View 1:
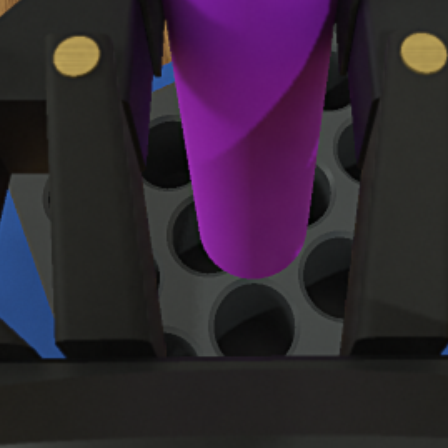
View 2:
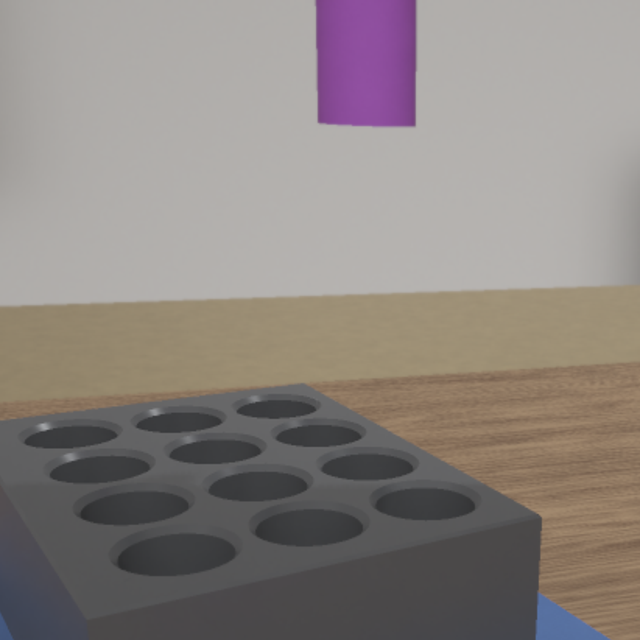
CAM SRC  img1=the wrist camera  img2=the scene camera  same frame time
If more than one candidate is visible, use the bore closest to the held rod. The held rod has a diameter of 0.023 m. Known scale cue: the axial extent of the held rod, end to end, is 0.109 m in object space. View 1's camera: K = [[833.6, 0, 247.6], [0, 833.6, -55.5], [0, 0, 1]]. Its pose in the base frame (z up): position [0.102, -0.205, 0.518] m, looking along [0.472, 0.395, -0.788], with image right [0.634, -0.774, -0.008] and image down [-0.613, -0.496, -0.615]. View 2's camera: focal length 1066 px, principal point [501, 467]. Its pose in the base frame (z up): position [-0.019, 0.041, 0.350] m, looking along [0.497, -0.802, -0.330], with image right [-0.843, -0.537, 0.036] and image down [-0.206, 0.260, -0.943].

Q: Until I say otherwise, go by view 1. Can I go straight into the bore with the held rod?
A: Yes. It's lined up and straight, so guide it straight in.
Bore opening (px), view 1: [254, 324]
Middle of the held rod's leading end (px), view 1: [253, 223]
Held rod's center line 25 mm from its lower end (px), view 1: [252, 176]
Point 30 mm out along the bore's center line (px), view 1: [254, 295]
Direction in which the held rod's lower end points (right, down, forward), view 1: [0.01, 0.61, 0.79]
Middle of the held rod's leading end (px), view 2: [366, 124]
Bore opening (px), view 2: [367, 462]
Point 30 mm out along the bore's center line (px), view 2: [367, 351]
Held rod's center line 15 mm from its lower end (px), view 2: [366, 56]
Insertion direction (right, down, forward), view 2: [-0.04, 0.94, 0.33]
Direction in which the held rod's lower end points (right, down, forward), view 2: [-0.04, 0.94, 0.33]
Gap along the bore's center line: 84.8 mm
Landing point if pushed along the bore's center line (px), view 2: [368, 463]
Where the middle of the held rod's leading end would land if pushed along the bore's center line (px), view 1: [253, 325]
